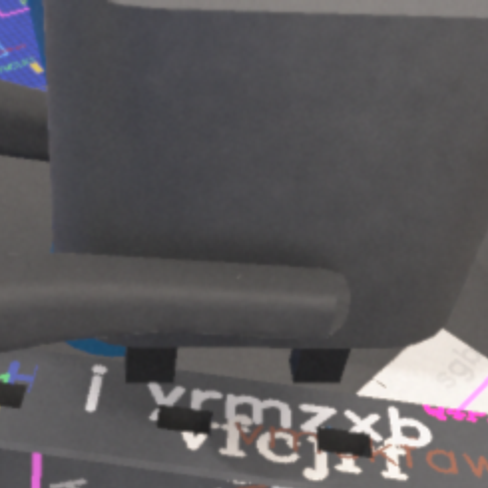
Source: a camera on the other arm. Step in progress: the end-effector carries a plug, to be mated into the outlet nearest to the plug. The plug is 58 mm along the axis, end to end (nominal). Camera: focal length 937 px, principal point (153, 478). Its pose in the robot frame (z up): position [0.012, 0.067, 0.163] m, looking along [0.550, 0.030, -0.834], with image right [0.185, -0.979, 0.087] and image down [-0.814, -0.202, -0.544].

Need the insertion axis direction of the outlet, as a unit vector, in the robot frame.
[-0.24, -0.03, -0.97]

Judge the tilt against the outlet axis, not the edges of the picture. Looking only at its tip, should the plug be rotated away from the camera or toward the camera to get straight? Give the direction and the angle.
Toward the camera, 12°

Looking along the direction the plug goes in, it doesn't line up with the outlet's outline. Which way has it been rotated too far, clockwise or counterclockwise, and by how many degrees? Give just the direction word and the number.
counterclockwise 9

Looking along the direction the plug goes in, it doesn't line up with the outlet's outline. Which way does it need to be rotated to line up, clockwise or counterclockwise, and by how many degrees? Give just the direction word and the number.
clockwise 9

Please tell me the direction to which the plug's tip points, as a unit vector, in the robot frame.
[-0.03, -0.04, -1.00]

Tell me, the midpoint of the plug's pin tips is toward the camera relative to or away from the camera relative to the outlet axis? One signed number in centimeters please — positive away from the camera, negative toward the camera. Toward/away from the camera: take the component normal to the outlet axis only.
0.08

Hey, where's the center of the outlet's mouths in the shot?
(264, 430)

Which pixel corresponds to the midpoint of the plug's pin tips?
(231, 374)

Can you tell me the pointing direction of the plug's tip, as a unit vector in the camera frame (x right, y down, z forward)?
[-0.06, 0.58, 0.81]

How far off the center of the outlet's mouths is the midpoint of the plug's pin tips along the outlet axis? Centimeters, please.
0.75 cm

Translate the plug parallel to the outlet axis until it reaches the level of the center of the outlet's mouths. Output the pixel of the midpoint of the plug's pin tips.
(222, 418)

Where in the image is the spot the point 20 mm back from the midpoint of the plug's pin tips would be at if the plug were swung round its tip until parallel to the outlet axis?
(258, 238)
